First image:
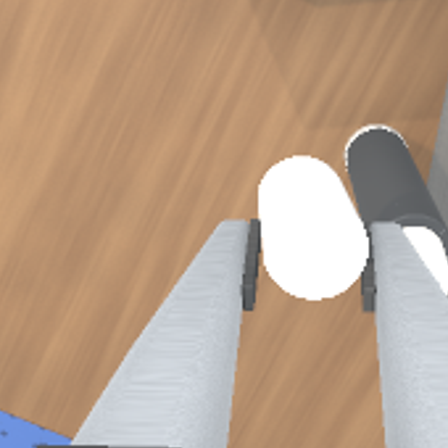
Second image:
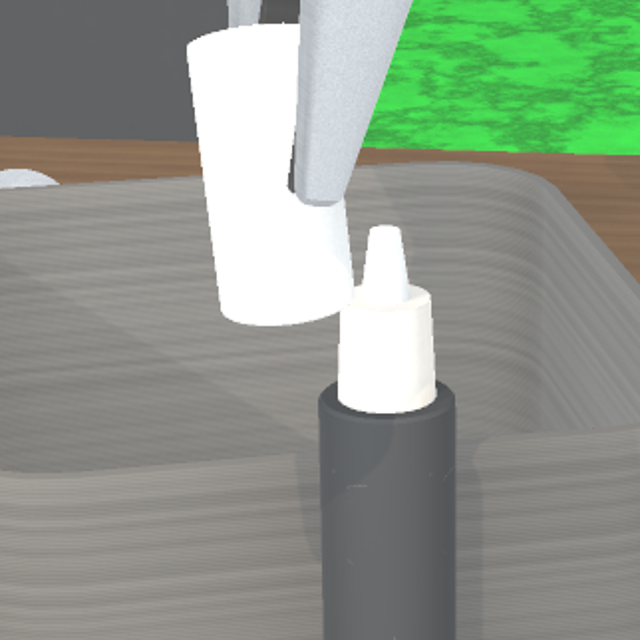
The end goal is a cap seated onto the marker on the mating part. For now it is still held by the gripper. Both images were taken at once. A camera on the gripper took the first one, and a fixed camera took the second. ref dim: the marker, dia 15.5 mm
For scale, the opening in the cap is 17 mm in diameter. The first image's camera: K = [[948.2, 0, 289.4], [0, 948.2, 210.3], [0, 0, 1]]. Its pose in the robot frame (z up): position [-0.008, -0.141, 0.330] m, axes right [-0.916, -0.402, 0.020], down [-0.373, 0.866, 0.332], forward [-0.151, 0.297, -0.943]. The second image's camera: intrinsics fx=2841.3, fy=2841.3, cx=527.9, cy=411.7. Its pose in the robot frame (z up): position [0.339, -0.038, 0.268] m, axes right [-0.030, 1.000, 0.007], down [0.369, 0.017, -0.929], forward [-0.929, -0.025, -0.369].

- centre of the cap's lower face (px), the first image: x=301, y=198
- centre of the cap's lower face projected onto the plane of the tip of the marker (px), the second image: x=288, y=310

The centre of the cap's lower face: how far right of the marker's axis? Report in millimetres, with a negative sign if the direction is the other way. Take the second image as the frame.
-14.4

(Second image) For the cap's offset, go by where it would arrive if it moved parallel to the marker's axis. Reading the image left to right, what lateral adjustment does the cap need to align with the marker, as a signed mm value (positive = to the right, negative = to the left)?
+14.4 mm
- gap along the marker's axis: 1.1 mm
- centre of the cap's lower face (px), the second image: x=288, y=303
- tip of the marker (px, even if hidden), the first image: x=430, y=299
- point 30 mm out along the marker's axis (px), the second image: x=382, y=39
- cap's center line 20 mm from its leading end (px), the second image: x=271, y=168

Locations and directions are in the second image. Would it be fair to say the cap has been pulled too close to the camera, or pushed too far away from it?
pulled

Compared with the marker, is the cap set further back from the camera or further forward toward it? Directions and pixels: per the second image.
Further forward
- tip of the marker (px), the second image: x=384, y=230
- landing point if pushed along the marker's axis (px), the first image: x=300, y=197

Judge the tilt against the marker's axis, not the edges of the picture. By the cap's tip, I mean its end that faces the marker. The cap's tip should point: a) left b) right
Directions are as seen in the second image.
a
